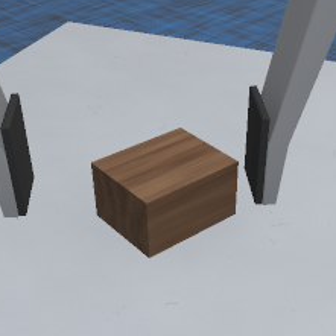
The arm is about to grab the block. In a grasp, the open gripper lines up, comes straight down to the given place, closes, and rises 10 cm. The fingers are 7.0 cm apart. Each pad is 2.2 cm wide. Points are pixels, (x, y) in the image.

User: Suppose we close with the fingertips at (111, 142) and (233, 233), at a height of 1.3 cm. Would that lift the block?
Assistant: Yes.
